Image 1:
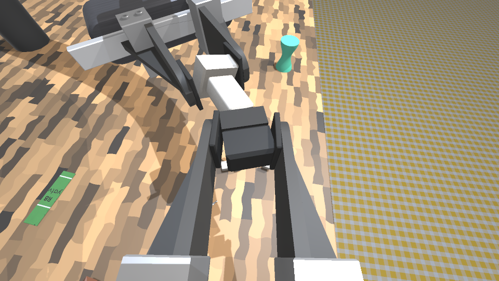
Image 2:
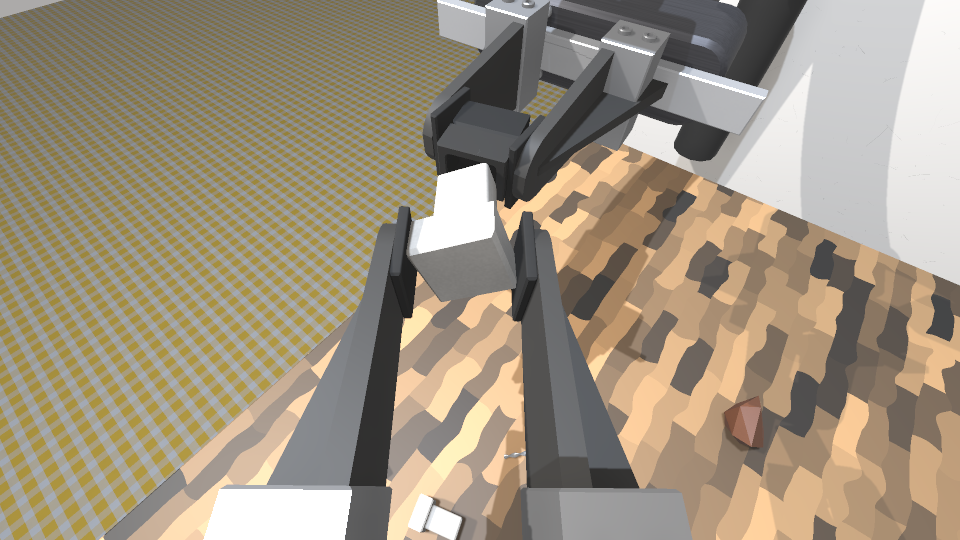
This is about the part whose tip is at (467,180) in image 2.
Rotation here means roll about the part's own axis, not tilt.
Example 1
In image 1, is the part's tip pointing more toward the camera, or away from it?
toward
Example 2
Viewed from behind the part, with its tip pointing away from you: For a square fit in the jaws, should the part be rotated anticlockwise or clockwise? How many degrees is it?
clockwise, 21°
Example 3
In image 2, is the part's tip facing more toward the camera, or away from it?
away
